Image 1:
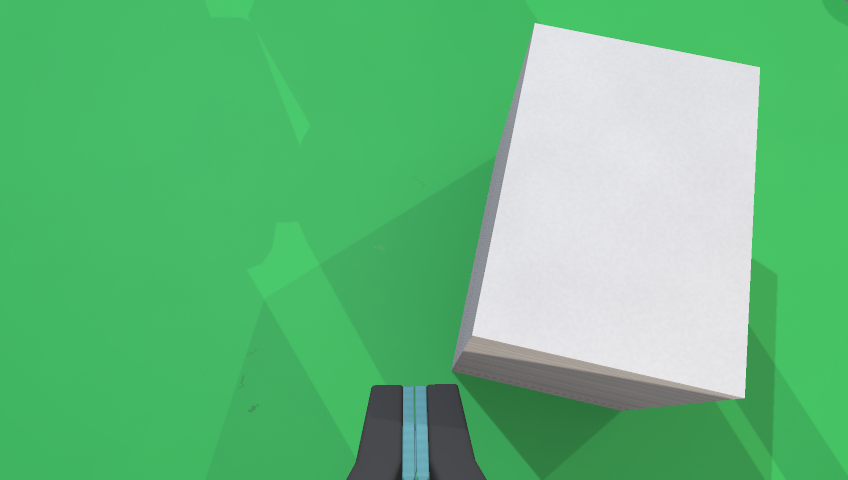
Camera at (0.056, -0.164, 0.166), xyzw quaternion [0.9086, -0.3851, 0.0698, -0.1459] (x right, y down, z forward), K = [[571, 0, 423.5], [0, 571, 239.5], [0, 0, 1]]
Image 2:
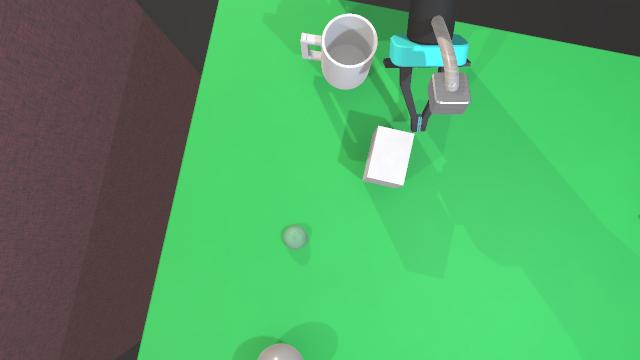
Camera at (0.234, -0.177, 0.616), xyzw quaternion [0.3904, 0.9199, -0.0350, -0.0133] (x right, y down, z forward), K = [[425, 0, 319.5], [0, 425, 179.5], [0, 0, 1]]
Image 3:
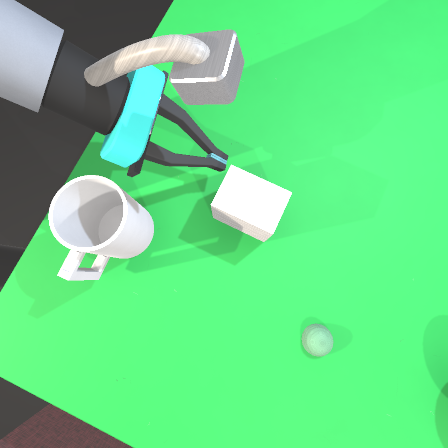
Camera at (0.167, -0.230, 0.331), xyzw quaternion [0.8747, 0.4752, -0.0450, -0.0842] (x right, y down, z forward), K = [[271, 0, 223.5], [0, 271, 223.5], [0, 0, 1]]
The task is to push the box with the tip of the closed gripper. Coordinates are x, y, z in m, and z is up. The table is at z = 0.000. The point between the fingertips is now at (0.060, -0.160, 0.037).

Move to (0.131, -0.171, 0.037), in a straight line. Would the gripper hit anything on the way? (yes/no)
yes

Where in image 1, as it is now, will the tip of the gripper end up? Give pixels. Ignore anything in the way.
(649, 217)
